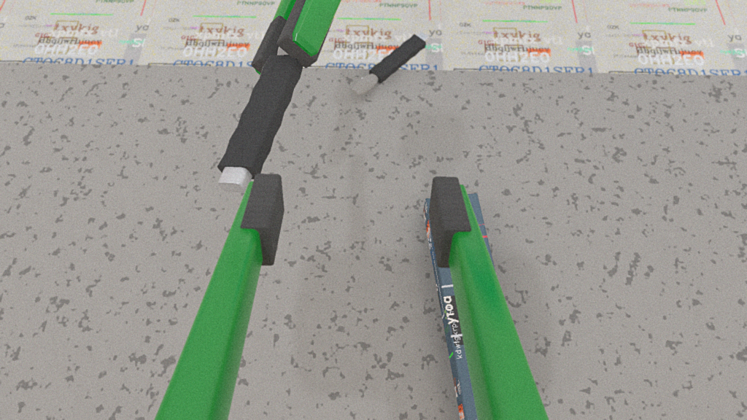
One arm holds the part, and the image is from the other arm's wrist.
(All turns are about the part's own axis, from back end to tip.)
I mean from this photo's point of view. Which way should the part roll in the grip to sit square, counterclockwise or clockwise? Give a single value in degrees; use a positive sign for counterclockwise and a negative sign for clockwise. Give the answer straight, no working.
31
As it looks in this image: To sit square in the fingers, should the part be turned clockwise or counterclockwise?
counterclockwise
